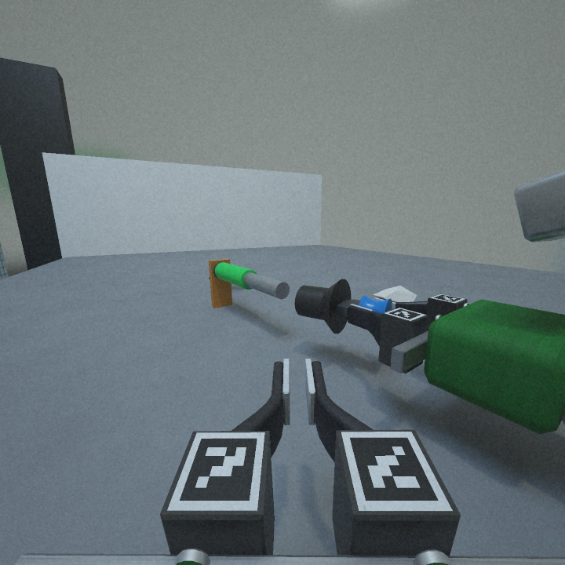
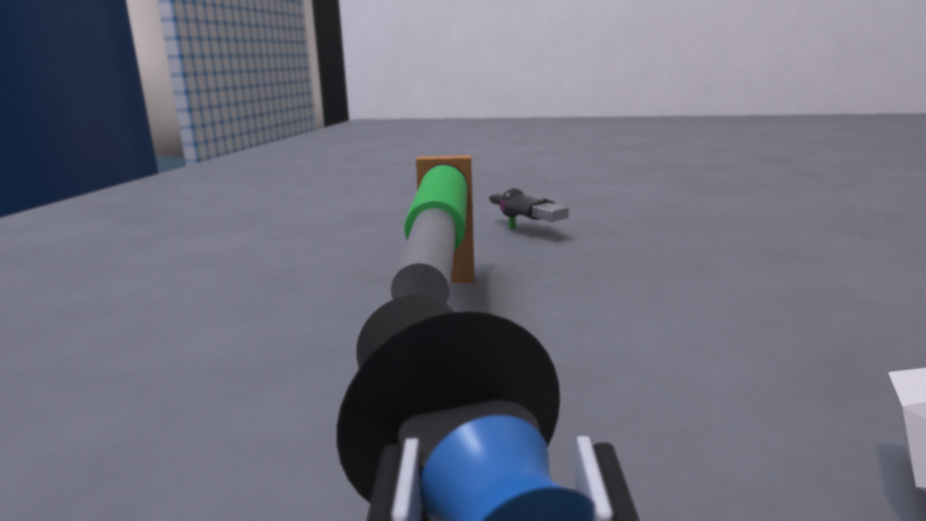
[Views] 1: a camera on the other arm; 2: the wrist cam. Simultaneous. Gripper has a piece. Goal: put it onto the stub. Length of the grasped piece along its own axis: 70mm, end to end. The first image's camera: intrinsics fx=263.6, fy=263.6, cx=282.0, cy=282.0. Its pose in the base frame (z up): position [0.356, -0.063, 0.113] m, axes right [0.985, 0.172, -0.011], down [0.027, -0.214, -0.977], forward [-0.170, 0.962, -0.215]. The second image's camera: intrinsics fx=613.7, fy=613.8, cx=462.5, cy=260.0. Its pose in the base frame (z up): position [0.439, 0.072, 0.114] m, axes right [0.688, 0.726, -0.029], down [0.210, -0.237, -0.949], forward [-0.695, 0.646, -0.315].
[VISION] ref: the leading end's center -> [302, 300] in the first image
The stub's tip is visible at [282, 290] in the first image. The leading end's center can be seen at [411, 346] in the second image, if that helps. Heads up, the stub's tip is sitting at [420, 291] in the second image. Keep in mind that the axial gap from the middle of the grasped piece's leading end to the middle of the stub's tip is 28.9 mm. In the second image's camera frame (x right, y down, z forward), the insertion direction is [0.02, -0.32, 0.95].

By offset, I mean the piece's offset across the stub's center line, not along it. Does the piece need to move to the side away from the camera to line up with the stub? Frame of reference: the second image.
No
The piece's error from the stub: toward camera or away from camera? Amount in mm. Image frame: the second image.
Away from camera, 3 mm.
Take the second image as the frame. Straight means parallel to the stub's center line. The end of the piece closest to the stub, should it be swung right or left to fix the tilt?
It should be swung right.
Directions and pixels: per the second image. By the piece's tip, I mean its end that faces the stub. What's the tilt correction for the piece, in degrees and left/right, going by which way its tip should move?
18° right
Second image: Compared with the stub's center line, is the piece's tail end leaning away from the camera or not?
no
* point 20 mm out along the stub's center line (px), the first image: [296, 295]
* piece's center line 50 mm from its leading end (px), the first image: [360, 309]
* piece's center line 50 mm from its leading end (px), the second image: [483, 471]
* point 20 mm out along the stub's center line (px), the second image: [413, 320]
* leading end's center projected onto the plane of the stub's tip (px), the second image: [421, 300]
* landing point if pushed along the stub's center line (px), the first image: [283, 293]
